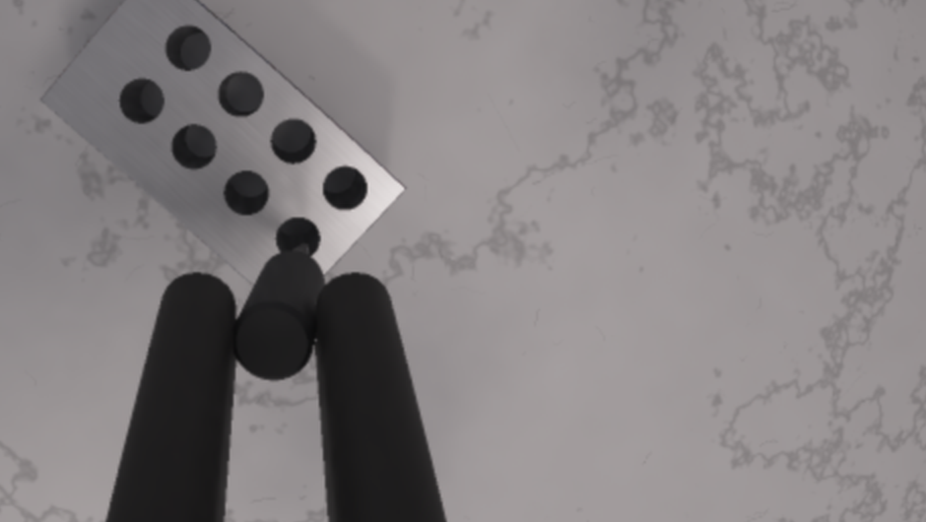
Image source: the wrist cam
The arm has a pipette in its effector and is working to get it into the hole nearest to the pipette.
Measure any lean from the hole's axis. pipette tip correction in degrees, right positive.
-5.5
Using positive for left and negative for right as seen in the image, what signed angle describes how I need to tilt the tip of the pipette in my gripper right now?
5.5°
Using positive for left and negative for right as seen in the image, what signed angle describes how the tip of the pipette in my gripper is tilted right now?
-5.5°
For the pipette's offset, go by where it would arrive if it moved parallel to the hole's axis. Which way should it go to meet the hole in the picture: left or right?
Left
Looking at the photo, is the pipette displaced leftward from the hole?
No
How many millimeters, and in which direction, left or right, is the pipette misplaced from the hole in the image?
1 mm, right
